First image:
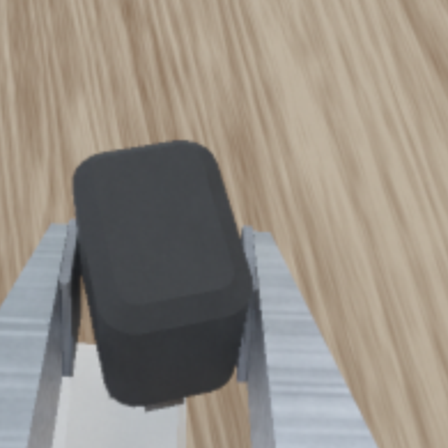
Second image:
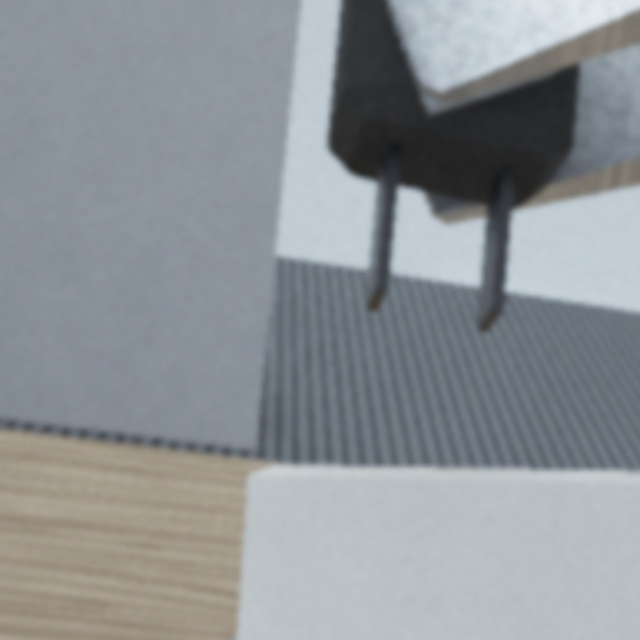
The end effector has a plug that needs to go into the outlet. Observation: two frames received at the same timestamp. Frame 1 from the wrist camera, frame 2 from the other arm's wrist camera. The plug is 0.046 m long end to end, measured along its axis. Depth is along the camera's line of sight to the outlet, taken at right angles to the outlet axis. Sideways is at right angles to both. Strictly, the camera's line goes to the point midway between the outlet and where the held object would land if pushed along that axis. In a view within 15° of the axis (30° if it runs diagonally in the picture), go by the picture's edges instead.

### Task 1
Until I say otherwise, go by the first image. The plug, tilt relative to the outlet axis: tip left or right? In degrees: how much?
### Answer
Right, 9 deg
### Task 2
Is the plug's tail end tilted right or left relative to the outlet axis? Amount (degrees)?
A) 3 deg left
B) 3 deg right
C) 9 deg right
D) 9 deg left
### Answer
D
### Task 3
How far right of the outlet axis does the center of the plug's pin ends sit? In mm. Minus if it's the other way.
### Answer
0
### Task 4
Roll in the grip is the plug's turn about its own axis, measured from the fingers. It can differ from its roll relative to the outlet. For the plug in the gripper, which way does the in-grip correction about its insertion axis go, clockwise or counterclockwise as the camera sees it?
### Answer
clockwise
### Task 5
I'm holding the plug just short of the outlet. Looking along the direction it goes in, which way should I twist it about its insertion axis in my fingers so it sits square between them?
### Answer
Clockwise
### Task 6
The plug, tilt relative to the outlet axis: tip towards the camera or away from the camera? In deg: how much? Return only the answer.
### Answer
Away, 8 deg
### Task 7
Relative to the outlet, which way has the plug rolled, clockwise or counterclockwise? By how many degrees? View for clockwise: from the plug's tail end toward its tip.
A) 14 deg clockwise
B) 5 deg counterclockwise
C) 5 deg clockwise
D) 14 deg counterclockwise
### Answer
D
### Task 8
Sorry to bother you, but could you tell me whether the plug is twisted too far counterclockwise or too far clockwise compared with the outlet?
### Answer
Counterclockwise
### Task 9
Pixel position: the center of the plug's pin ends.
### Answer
[155, 367]
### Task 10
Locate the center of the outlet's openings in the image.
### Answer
[127, 426]
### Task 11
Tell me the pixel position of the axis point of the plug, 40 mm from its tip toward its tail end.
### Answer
[159, 244]
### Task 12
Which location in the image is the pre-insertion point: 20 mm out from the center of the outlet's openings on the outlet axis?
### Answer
[150, 379]
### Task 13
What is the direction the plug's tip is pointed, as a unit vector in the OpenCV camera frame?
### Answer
[-0.06, 0.51, 0.86]
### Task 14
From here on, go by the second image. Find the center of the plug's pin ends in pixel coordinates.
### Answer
[433, 313]
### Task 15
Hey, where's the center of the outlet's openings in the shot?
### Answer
[429, 516]
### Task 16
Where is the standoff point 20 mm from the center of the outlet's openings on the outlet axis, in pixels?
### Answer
[433, 347]
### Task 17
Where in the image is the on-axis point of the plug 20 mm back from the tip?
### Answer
[448, 140]
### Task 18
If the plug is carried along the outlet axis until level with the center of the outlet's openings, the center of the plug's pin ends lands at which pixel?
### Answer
[429, 516]
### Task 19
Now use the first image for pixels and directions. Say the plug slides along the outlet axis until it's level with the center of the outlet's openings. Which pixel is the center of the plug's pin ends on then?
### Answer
[127, 425]
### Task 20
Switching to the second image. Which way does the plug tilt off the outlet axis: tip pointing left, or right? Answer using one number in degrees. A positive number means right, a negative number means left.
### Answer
-4
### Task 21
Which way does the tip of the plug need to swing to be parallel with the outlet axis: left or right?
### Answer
Right
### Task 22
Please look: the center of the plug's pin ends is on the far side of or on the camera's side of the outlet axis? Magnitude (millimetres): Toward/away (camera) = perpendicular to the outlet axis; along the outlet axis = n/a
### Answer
0 mm
